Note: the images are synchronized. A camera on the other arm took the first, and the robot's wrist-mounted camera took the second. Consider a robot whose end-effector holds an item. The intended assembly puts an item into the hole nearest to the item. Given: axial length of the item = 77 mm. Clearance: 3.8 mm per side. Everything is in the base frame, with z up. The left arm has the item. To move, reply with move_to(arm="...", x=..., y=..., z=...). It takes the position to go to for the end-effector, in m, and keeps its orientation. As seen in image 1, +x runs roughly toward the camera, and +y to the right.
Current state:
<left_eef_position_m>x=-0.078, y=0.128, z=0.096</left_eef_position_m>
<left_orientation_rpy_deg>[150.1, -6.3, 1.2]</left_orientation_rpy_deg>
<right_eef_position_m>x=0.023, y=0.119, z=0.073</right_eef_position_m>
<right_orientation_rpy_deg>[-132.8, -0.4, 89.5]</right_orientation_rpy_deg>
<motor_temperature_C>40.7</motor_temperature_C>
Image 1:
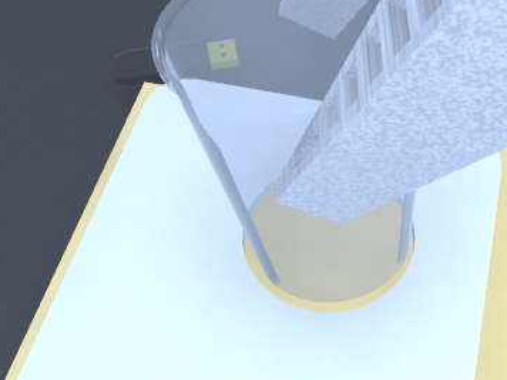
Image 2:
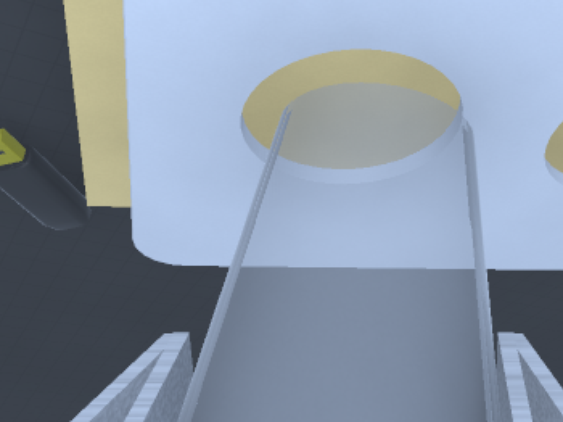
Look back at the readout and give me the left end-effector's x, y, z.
x=-0.078, y=0.128, z=0.096

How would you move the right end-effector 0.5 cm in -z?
move_to(arm="right", x=0.023, y=0.119, z=0.068)
